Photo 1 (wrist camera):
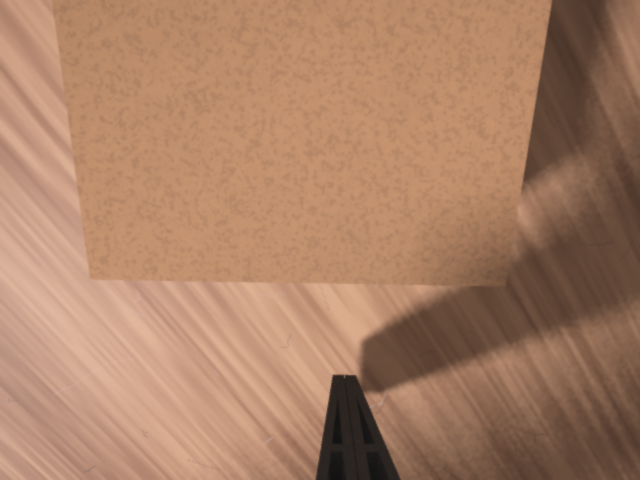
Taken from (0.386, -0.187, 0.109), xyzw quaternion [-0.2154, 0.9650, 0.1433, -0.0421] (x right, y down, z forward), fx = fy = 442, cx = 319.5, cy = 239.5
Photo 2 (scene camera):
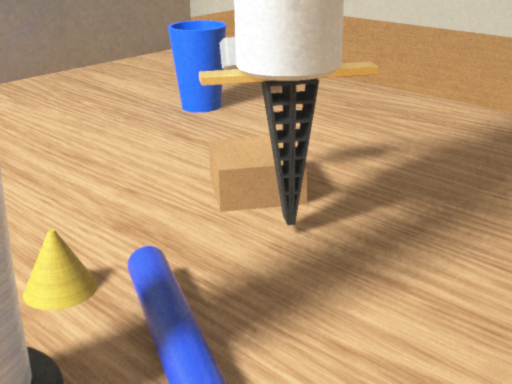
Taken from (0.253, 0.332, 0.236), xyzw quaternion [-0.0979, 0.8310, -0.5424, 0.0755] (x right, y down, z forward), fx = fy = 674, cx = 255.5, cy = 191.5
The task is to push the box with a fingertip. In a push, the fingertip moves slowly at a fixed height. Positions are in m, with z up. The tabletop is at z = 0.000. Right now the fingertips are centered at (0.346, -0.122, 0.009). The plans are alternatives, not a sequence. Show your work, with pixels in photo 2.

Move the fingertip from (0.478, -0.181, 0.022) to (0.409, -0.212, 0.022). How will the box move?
Center of mass: (256, 171)
Path: (155, 164) to (240, 158)
Looking along the push, its line passes 0.024 m left of the center of mass.
Pushing on the left turns it clockwise.
Answer: It slides, and turns clockwise by about 20° (seen from above).

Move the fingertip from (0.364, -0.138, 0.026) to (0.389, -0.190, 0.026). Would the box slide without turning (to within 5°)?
Center of mass: (256, 171)
Path: (270, 190) to (256, 164)
The line of the push goes through the center of mass.
That leaves almost no lever to turn it.
Answer: Yes.

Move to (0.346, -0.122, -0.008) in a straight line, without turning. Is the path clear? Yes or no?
Path of the gripper's tip: (288, 220) to (288, 240)
Height above the table: 0.009 m to -0.008 m
After 0.010 m, a finger hits the table at (289, 226).
Answer: No
